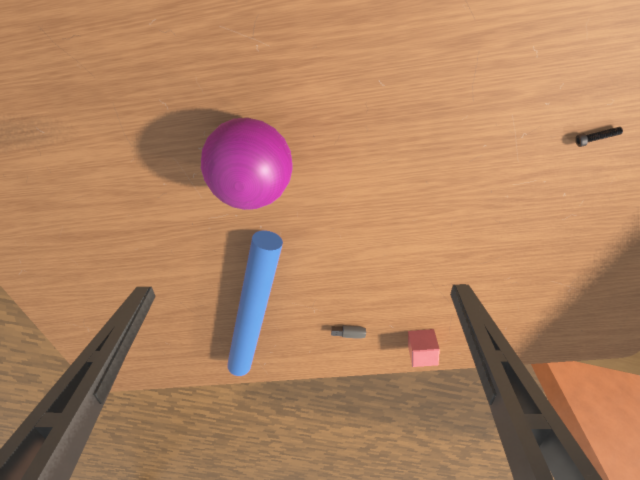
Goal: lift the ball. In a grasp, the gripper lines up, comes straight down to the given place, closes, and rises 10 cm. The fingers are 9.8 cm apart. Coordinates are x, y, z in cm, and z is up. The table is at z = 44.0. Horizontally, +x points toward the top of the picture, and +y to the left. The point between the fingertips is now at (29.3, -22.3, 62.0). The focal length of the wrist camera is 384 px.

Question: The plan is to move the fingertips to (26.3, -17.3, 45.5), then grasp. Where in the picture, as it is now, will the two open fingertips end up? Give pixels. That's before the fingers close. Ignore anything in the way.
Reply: (178, 157) and (313, 155)

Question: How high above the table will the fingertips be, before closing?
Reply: 1.5 cm

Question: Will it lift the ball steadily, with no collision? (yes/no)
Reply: yes

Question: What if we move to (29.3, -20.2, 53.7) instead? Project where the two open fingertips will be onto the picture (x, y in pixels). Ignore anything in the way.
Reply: (172, 174) and (366, 171)

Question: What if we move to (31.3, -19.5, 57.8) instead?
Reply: (107, 177) and (360, 173)

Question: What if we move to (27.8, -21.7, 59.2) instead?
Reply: (171, 268) and (409, 266)

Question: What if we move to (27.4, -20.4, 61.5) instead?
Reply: (120, 316) and (385, 315)

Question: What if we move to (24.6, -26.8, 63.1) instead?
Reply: (292, 399) and (553, 399)

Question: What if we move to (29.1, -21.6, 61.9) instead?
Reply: (133, 290) and (426, 288)

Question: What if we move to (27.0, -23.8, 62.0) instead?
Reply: (209, 335) and (478, 334)
